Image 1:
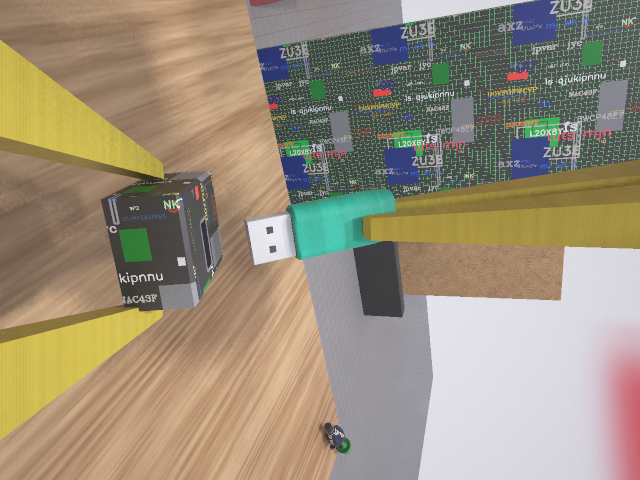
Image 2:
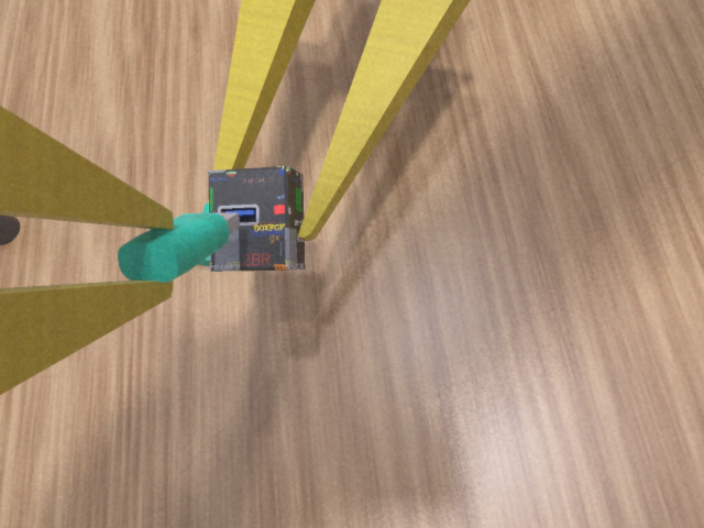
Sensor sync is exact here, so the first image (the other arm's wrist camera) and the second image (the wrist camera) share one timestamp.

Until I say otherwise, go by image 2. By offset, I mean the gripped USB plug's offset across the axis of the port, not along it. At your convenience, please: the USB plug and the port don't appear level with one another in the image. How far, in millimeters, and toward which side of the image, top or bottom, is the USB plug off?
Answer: Toward the bottom, 2 mm

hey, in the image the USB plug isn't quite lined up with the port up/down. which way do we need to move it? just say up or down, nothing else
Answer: up

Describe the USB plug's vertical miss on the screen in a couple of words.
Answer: Too far down

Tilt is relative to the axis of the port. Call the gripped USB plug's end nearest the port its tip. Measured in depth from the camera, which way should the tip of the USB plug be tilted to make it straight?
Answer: Toward the camera

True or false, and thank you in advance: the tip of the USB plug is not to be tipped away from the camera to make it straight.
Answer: True

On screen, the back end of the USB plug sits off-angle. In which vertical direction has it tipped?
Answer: Down
